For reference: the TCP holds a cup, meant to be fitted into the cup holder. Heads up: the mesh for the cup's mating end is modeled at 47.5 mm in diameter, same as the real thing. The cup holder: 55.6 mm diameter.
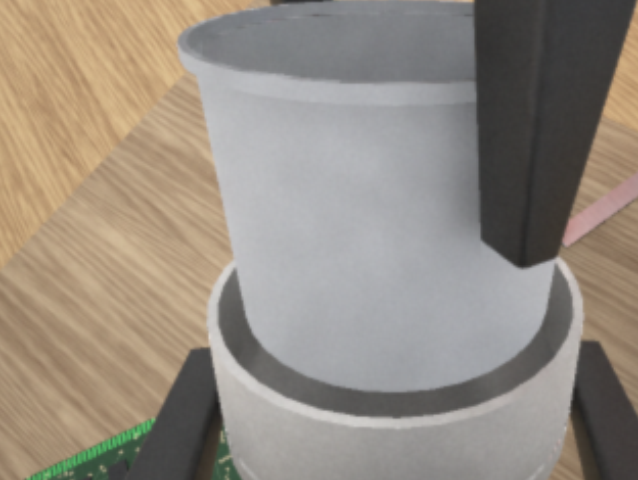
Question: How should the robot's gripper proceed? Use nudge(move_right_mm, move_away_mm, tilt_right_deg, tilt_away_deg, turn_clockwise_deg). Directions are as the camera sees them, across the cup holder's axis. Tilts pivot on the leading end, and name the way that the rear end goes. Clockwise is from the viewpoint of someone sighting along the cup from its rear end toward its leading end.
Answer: nudge(0.0, 0.0, 0, 0, 0)
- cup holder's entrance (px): (397, 283)
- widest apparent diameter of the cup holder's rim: 354 px
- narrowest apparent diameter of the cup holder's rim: 211 px
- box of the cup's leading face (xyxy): [245, 213, 545, 391]
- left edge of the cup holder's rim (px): (223, 286)
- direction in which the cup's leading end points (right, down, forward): [-0.01, 0.91, 0.42]

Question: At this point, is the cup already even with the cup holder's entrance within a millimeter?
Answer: yes
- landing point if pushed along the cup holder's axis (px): (397, 283)
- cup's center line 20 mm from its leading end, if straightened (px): (396, 169)
